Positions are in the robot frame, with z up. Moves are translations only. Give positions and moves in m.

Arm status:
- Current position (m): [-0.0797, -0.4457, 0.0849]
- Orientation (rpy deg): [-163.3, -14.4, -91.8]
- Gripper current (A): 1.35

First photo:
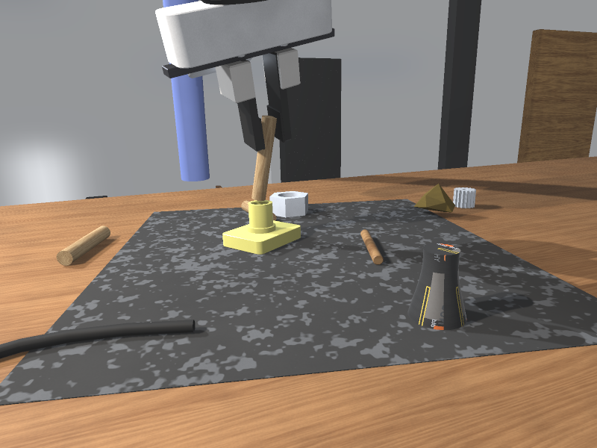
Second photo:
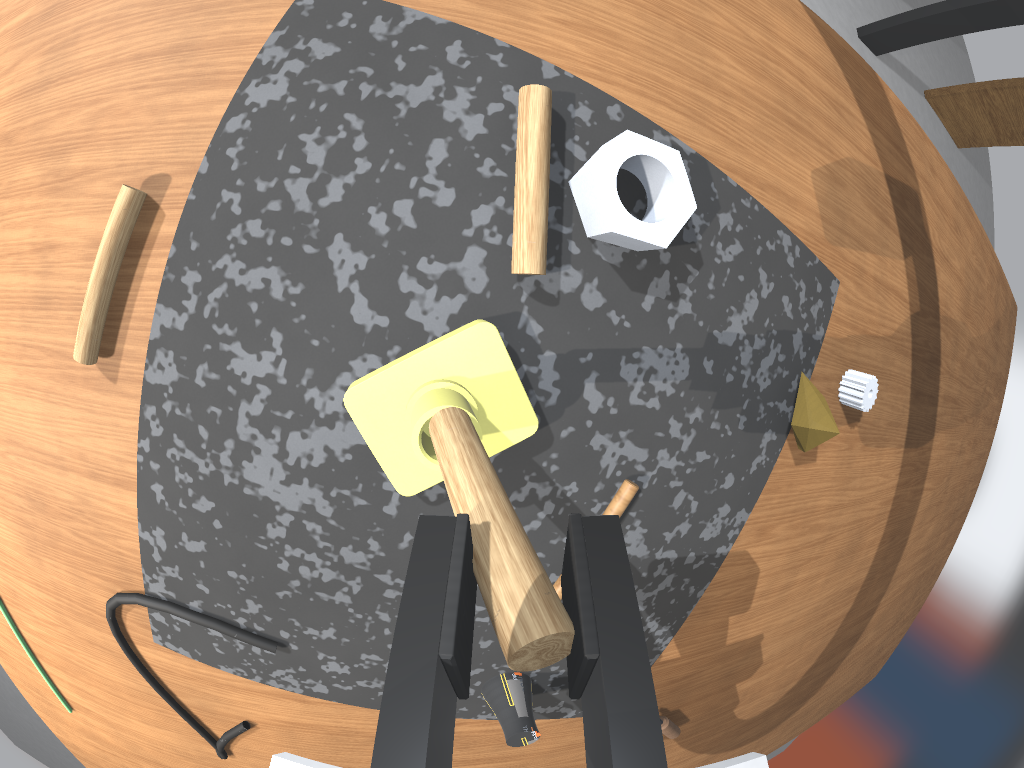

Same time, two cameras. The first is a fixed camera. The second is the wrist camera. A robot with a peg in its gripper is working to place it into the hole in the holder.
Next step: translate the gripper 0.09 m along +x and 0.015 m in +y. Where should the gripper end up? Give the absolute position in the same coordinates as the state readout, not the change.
[0.0103, -0.4307, 0.0849]
